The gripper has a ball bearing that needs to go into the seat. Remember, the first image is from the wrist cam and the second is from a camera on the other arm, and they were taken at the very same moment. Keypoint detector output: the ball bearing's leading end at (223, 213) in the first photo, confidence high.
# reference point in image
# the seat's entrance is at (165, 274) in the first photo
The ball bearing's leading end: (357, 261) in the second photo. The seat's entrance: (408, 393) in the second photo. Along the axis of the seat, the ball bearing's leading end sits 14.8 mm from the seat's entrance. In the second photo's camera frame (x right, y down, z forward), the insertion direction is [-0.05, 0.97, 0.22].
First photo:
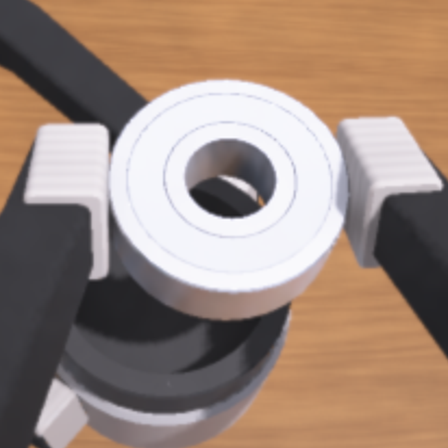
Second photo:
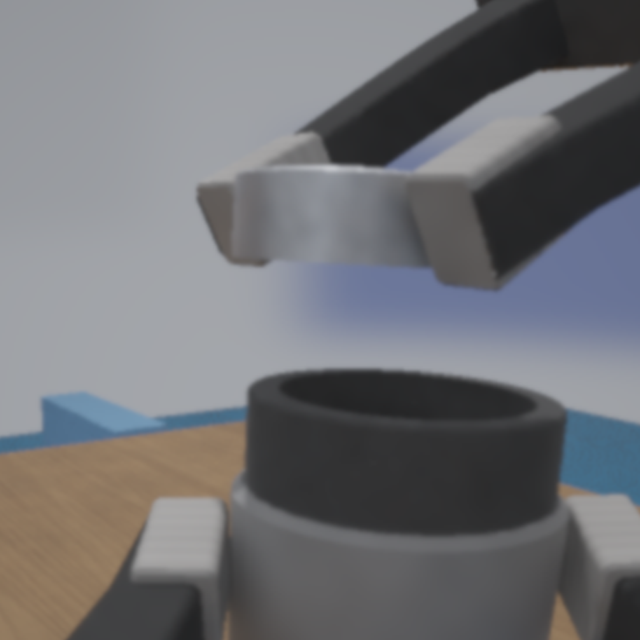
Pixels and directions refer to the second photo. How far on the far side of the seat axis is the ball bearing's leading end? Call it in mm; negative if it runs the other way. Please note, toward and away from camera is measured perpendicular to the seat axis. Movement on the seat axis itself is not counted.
3
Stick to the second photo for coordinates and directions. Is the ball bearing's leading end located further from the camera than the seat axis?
Yes
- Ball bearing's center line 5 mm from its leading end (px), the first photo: (226, 196)
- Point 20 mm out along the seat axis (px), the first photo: (170, 214)
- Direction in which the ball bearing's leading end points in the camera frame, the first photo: [-0.01, 0.63, 0.77]
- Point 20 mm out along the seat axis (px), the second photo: (418, 220)
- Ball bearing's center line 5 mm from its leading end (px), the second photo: (359, 219)
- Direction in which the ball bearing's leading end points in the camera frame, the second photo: [-0.05, 0.97, 0.22]
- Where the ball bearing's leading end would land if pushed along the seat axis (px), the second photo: (350, 384)
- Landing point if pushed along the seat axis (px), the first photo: (214, 257)
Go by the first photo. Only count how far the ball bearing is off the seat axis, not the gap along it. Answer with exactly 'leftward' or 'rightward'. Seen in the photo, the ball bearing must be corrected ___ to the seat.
leftward
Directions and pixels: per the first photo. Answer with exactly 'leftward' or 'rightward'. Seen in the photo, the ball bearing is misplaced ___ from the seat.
rightward
